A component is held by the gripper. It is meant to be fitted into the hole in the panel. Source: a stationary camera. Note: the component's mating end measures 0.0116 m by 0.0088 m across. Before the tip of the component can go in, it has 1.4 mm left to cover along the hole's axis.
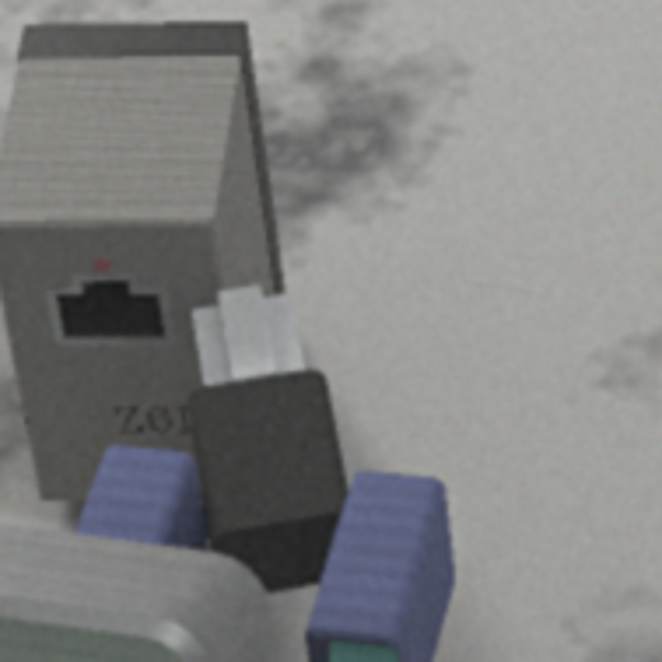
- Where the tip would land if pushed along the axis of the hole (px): (245, 311)
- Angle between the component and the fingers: 21°
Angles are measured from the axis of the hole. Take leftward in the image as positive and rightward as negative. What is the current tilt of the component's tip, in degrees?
13°
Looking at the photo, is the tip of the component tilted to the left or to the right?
To the left.
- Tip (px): (243, 320)
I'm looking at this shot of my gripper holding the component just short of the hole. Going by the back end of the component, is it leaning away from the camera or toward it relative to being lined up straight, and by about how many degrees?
Toward the camera, 3°
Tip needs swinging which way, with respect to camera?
Toward the camera.
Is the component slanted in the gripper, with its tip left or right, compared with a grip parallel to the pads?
Left
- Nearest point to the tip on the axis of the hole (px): (109, 324)
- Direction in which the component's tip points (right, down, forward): [-0.18, -0.63, 0.76]
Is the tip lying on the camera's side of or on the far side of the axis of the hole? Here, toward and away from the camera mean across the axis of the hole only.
Camera's side
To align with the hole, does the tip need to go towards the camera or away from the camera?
Away
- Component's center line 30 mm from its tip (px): (276, 503)
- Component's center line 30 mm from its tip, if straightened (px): (215, 508)
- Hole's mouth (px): (110, 316)
